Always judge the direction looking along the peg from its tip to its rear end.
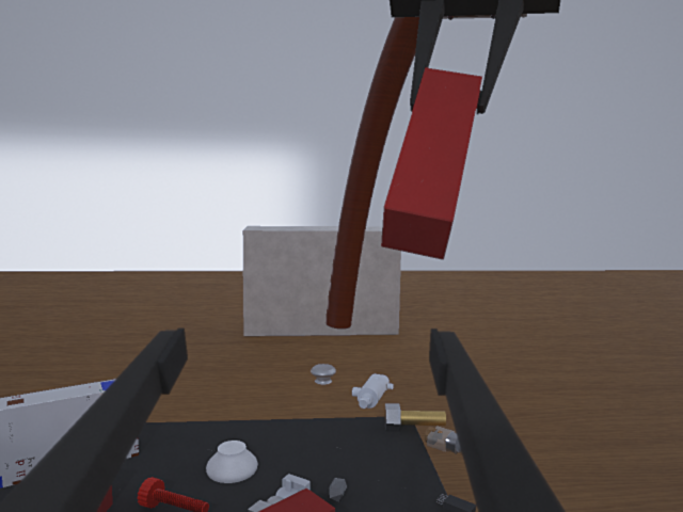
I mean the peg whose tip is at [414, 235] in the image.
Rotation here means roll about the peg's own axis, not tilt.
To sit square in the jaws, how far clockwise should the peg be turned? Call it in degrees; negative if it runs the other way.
-10
